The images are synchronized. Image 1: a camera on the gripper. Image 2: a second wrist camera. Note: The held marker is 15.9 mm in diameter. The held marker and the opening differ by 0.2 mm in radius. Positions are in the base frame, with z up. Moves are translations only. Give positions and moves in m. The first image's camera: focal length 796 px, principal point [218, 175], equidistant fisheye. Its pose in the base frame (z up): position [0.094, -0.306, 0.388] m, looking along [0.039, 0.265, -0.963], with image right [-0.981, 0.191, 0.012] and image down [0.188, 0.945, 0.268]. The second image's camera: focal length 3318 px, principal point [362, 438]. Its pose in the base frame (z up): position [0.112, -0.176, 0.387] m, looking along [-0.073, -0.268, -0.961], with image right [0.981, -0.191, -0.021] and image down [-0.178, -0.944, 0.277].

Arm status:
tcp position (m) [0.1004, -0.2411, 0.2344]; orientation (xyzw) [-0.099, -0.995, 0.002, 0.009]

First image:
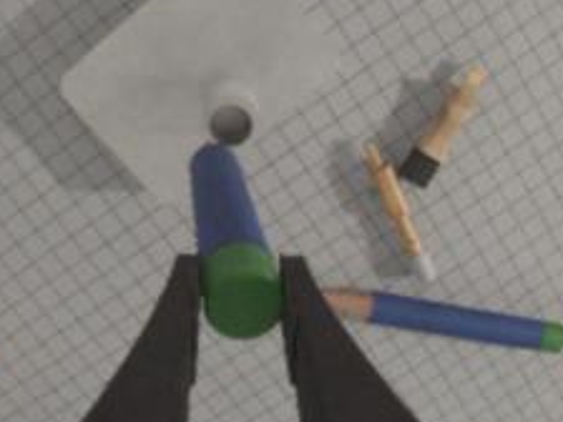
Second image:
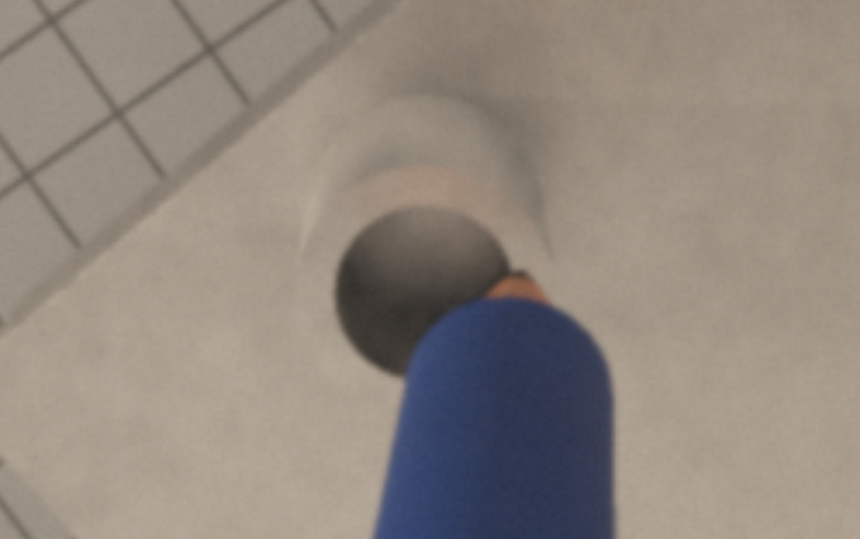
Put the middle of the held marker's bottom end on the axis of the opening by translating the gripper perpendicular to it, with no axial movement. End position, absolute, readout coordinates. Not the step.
[0.0915, -0.2435, 0.2344]

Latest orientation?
[-0.099, -0.995, 0.002, 0.009]
